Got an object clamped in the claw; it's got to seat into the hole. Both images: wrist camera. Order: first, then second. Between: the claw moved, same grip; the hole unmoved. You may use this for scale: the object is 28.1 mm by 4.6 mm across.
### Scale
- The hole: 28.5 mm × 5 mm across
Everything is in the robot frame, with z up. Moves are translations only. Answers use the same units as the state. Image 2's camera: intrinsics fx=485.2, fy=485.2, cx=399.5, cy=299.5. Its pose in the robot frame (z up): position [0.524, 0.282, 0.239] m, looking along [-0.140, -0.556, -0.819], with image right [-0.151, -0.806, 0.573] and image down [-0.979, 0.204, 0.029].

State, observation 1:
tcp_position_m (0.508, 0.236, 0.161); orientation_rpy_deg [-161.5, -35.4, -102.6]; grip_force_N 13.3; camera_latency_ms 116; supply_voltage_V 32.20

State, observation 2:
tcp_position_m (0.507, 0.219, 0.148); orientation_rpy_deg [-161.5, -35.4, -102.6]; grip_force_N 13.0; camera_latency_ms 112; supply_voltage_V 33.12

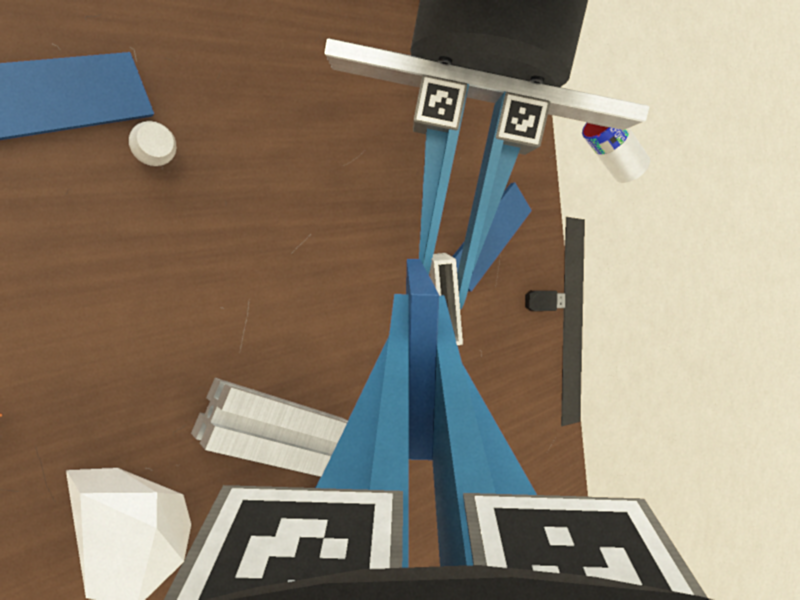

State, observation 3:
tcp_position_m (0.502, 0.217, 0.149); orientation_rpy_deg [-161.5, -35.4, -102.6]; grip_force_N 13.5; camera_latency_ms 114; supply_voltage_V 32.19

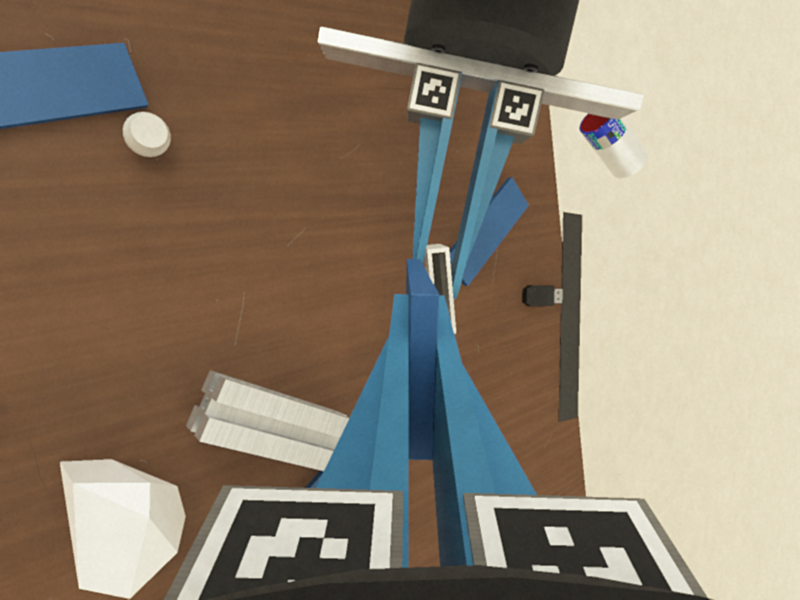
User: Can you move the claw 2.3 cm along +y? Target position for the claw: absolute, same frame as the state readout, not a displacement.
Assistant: (0.502, 0.240, 0.149)
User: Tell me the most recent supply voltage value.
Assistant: 32.19 V
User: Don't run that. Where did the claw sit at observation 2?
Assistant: (0.507, 0.219, 0.148)
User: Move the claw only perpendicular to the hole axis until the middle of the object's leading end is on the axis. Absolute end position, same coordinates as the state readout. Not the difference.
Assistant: (0.502, 0.208, 0.155)
